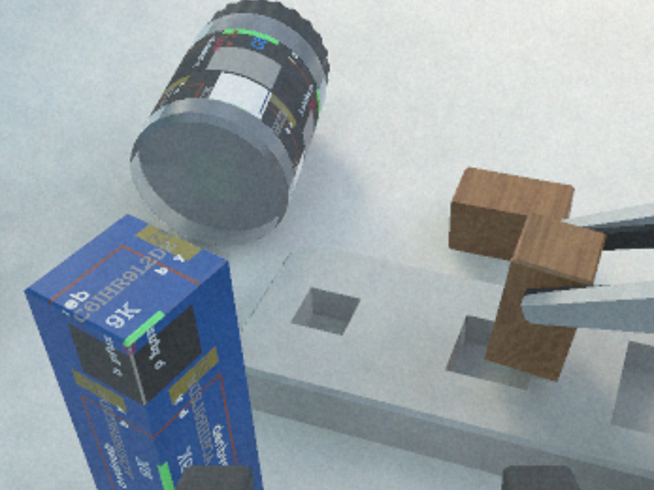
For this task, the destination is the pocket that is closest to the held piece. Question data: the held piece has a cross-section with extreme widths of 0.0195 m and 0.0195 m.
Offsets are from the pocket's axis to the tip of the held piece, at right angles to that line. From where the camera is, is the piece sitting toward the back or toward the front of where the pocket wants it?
front
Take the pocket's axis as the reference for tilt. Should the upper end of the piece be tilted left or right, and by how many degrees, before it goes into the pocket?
Left, 6 degrees
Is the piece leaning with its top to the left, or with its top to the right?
Top to the right
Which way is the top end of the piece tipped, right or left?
It's tipped right.
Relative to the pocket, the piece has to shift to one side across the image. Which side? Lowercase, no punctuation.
left
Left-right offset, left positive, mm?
-8.4 mm
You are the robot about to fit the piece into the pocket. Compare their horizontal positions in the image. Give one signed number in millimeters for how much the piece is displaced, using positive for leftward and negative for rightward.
-8.4 mm
